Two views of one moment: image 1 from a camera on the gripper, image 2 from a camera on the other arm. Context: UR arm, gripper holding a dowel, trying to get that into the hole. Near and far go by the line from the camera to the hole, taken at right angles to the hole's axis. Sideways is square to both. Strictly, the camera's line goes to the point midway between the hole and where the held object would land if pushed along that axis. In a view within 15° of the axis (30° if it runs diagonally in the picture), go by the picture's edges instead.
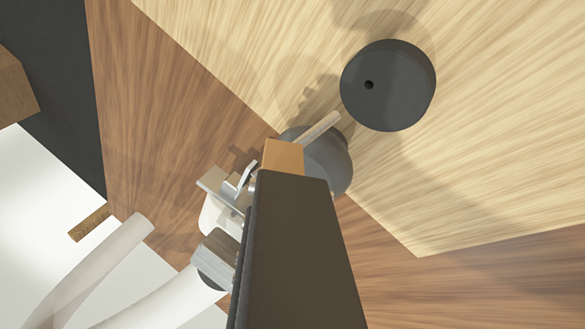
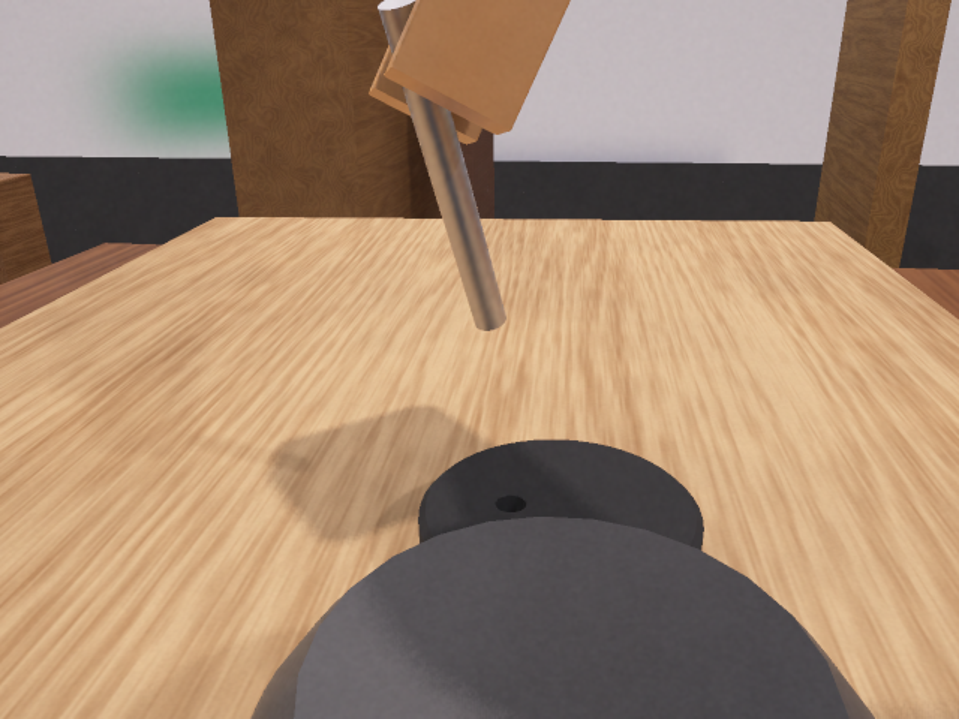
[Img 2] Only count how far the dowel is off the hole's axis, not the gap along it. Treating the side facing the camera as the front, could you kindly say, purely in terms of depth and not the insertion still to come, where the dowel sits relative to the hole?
In front of it

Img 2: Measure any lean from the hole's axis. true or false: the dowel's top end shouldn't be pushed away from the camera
false

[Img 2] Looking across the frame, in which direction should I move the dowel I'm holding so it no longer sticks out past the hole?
To the right.

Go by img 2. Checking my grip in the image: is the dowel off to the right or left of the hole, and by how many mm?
Left, 3 mm

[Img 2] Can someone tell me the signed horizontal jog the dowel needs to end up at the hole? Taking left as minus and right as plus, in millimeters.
+3 mm

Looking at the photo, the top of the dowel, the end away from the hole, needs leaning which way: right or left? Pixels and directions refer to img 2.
right

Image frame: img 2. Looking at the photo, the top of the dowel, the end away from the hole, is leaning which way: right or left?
left
